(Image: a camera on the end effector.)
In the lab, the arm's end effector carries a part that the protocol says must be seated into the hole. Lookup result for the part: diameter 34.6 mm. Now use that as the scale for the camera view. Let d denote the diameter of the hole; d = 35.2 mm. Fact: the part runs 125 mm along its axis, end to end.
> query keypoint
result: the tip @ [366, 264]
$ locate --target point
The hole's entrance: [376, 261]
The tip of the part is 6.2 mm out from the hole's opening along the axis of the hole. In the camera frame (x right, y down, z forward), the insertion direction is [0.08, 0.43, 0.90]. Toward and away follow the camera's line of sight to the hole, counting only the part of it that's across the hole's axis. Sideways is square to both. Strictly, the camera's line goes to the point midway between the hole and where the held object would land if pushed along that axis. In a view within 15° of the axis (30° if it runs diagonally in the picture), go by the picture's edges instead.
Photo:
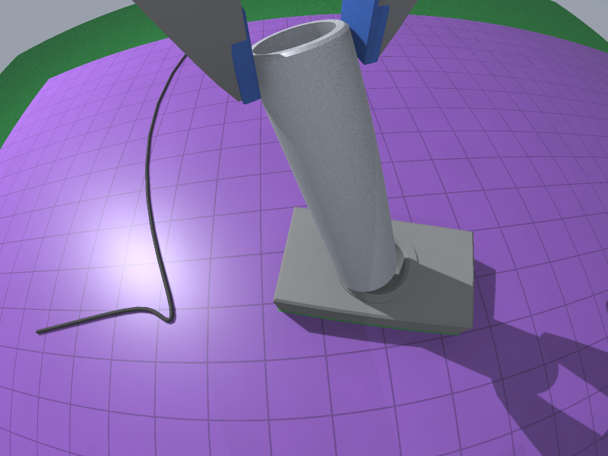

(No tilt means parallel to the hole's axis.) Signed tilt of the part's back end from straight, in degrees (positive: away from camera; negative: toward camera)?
+10°
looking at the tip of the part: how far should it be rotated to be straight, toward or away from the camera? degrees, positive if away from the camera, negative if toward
+10°
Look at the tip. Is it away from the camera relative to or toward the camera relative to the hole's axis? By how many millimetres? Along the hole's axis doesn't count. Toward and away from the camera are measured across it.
toward, 6 mm
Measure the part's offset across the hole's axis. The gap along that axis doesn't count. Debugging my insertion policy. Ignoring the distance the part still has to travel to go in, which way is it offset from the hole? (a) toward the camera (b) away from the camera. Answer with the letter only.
a
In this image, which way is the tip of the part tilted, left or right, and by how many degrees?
Right, 18 degrees
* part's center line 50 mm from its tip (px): [348, 201]
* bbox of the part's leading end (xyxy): [336, 239, 397, 291]
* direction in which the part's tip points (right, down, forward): [0.30, 0.64, 0.71]
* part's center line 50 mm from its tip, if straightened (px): [378, 224]
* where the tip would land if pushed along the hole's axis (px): [365, 268]
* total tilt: 21 degrees
